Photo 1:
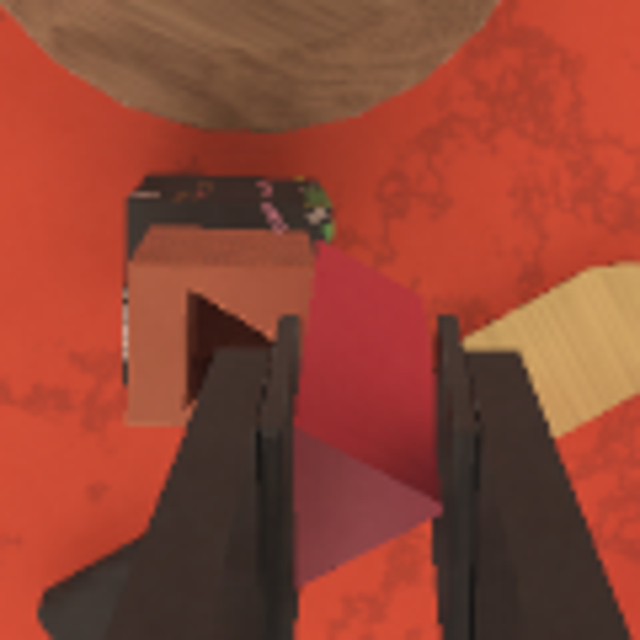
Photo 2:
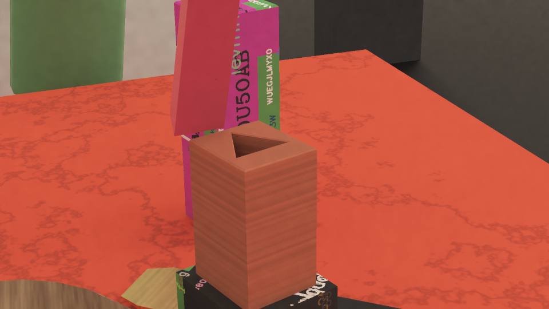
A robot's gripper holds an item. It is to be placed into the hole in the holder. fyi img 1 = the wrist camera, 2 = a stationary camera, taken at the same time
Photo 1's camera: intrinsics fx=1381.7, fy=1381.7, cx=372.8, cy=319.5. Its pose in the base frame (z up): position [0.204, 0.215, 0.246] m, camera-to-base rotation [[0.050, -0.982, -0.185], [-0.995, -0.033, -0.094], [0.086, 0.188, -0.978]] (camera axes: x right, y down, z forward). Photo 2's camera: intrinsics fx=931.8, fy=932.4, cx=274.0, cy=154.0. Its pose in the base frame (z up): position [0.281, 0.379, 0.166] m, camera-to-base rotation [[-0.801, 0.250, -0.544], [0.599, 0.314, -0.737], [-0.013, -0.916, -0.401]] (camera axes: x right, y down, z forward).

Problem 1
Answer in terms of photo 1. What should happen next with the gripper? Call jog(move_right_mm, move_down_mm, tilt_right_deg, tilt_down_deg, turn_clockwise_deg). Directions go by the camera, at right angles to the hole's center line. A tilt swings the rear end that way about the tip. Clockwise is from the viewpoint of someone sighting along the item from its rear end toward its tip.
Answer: jog(-15.8, 6.4, 5, -7, 3)
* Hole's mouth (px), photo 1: [222, 349]
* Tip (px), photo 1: [354, 297]
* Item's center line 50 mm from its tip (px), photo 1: [348, 469]
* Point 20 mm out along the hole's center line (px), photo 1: [218, 388]
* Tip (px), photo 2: [189, 125]
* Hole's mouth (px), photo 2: [252, 143]
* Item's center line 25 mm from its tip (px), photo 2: [200, 23]
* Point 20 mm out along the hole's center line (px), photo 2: [250, 60]
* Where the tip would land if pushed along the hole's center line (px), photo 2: [189, 130]
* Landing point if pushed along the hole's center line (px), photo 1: [353, 295]
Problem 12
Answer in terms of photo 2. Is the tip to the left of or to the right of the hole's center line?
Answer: Left
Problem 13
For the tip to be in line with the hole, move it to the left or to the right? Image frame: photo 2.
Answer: Right
